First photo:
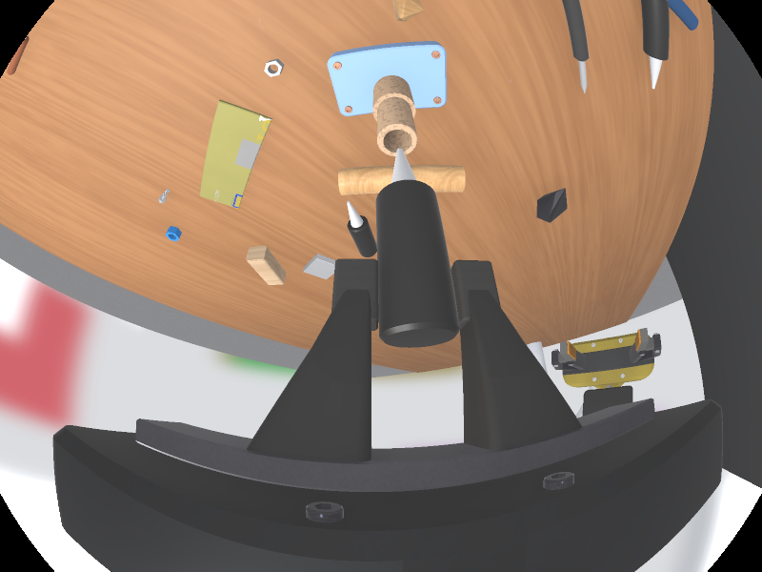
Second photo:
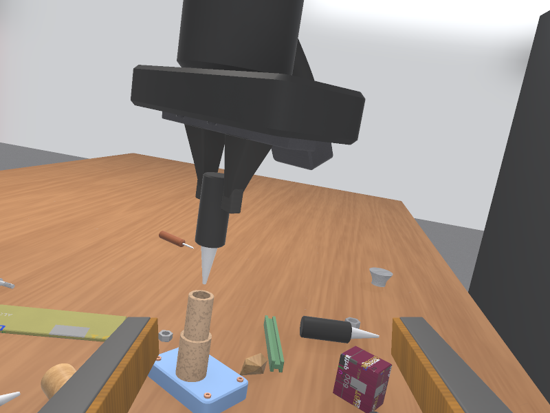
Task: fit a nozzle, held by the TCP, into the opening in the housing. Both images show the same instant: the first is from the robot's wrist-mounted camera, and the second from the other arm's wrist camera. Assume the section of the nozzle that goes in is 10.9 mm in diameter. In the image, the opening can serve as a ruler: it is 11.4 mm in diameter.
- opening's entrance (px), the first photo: (397, 141)
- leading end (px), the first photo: (399, 150)
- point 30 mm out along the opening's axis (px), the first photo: (402, 191)
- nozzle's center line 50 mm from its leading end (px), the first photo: (413, 264)
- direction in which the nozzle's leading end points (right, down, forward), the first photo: [-0.03, -0.90, 0.44]
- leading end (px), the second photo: (204, 283)
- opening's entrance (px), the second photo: (201, 294)
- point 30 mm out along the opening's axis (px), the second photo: (207, 249)
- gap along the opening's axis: 8 mm
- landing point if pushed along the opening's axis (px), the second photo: (202, 295)
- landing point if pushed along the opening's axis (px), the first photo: (398, 139)
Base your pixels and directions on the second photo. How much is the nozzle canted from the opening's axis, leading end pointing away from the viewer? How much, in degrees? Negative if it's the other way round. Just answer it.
1
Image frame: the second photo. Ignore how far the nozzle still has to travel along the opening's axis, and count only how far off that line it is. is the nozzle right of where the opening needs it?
yes
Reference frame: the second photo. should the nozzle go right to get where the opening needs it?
no
